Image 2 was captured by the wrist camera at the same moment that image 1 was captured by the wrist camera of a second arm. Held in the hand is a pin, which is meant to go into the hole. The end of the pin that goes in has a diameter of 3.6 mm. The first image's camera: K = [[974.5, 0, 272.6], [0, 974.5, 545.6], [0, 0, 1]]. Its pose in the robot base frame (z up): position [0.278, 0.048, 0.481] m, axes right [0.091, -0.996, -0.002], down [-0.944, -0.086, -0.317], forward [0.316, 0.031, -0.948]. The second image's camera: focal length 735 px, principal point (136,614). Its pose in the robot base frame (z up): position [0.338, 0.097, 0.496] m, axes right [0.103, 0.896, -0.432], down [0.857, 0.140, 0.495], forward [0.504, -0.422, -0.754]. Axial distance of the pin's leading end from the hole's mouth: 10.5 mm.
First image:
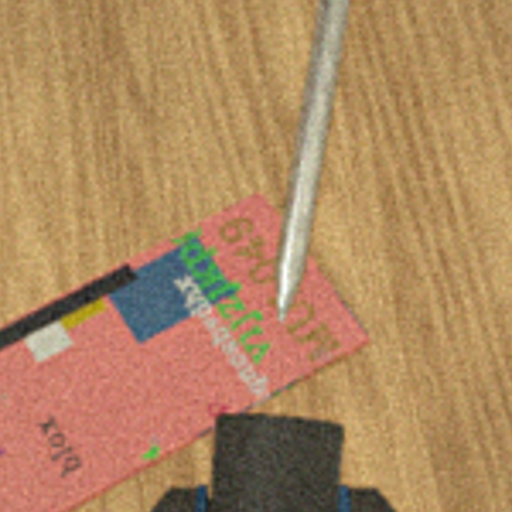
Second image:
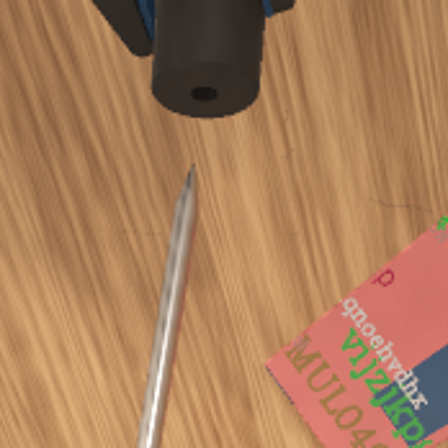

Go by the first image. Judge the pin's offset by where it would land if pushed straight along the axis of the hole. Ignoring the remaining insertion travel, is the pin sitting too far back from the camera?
No.
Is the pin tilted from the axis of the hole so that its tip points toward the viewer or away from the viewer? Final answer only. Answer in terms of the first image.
Away
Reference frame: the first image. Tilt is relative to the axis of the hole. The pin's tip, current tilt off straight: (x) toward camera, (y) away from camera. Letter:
y
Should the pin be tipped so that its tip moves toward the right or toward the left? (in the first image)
Its tip should move toward the right.
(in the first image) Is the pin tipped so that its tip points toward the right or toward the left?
Its tip points toward the left.
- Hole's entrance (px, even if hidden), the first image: (280,419)
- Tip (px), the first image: (281,321)
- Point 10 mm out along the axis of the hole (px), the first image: (288,332)
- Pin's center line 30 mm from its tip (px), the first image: (327,44)
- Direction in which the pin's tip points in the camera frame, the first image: [-0.17, 0.98, 0.10]
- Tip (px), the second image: (193,164)
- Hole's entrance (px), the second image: (204,94)
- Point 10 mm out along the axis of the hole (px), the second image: (198,171)
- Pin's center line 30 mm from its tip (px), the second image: (157,387)
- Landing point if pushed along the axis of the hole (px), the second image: (200,79)
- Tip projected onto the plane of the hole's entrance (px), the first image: (273,416)
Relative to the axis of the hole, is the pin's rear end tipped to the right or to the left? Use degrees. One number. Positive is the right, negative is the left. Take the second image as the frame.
-5
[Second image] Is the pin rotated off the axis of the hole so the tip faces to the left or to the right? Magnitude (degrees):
Right, 5°
